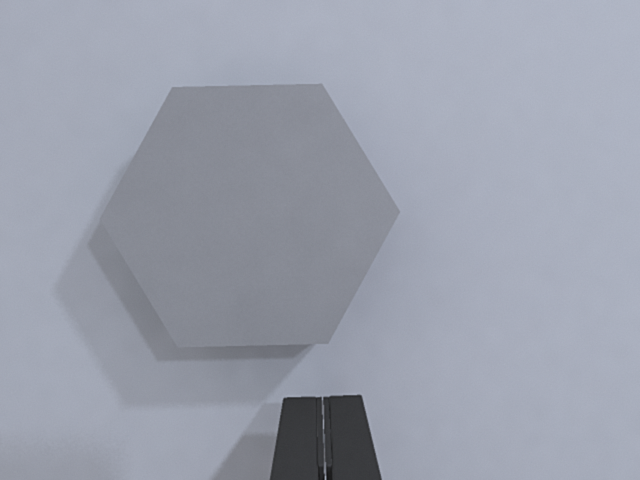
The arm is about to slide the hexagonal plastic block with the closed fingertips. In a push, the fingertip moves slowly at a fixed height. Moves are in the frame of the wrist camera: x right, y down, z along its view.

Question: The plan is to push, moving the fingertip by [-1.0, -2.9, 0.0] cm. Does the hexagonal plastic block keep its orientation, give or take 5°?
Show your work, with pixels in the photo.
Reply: The push goes from [323, 413] to [281, 294].
In the photo, it goes mostly up.
The center of mass is at [254, 217].
The push's line passes through the center of mass.
Pushing up, through the center of mass, slides it with almost no turn.
Answer: Yes
